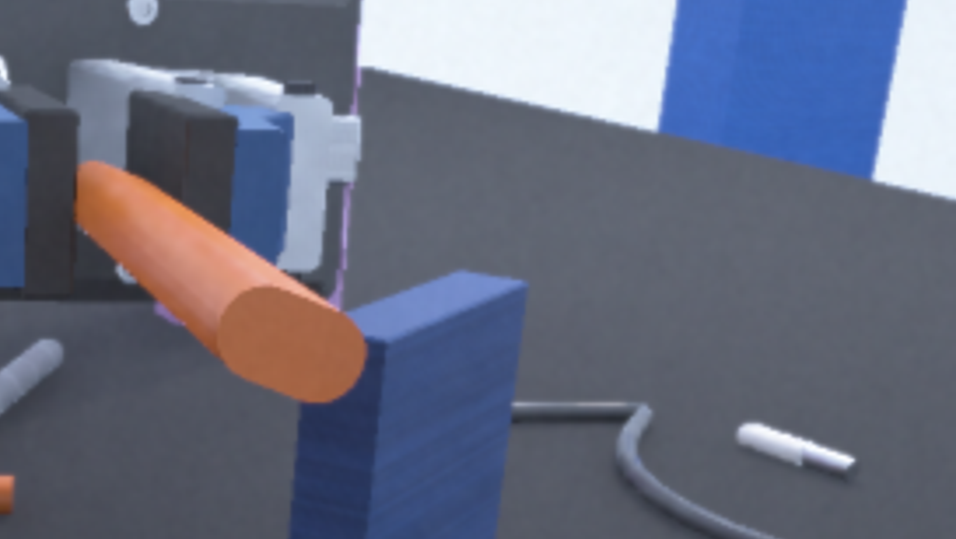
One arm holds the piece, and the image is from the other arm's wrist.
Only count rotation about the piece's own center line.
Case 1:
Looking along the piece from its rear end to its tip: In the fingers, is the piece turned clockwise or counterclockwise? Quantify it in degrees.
Counterclockwise, 20 degrees
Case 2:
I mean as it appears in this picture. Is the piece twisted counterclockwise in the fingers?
No
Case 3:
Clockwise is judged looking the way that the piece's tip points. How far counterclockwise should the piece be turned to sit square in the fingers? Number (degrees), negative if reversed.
-20
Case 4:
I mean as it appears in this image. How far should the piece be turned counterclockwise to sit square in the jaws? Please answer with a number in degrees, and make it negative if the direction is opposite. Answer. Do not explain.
20
